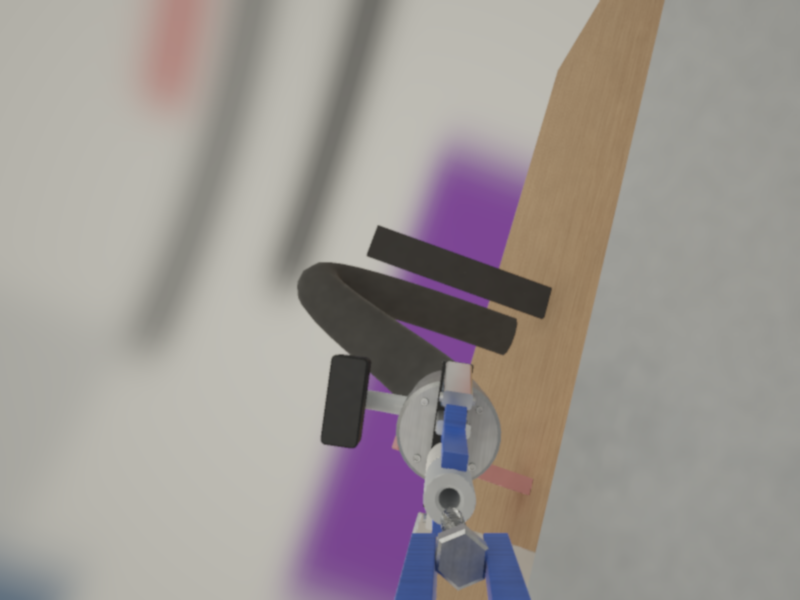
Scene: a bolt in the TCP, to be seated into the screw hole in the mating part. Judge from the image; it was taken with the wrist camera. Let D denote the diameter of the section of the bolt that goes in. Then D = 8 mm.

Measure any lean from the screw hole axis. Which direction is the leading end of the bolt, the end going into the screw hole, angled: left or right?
left

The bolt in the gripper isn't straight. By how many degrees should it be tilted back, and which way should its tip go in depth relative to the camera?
8°, tip toward the camera

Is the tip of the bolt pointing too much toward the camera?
No

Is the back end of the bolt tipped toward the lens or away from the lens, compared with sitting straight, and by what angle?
Toward the lens, 8°

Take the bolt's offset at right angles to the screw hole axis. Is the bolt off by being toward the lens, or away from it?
Toward the lens, 1 mm.
